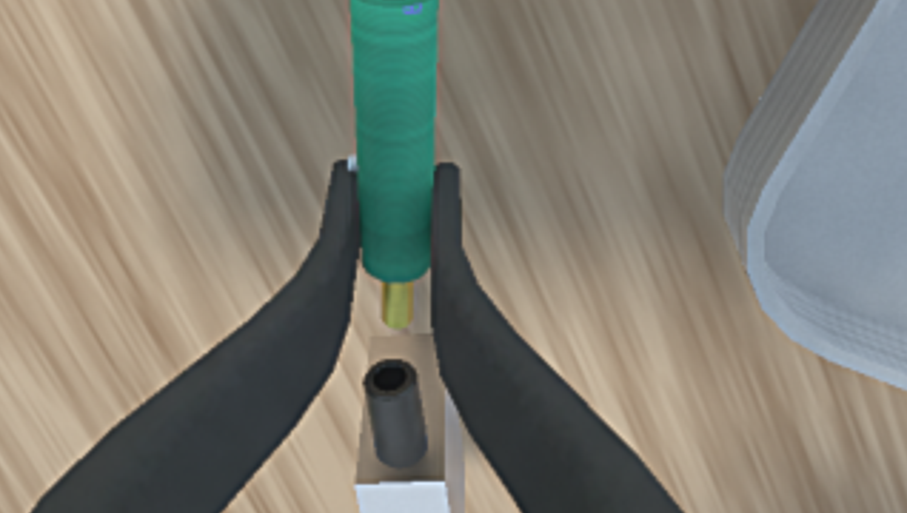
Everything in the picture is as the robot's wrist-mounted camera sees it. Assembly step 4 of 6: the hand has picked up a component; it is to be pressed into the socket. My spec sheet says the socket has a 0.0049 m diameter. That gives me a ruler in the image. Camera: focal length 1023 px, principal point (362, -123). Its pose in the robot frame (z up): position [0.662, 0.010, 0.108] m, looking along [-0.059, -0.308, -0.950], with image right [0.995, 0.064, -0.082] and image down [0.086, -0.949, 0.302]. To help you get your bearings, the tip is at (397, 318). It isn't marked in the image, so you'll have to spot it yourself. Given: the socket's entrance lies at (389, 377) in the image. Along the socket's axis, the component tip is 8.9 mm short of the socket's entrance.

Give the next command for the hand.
Tilt the component's rear end 7.4 deg to the left, pivoting on its tip. Move the component 2.5 mm to the left and 1.2 mm toward the viewer. Then guide it straight in.
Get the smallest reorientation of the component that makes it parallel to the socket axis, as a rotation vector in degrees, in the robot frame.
[0, 0, 7]
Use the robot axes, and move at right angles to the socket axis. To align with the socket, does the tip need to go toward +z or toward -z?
+z
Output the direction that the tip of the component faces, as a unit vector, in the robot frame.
[0.08, -1.00, 0.01]
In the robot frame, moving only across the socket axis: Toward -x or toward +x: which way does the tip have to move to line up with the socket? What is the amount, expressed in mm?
2.2 mm -x
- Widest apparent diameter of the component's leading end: 32 px
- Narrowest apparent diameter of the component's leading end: 23 px
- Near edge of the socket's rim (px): (391, 389)
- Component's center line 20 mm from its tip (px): (395, 198)
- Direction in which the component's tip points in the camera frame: [0.02, 0.96, 0.30]
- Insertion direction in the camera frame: [0.15, 0.95, 0.29]
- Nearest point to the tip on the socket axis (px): (381, 326)
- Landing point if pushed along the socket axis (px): (405, 368)
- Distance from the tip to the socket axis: 2.7 mm
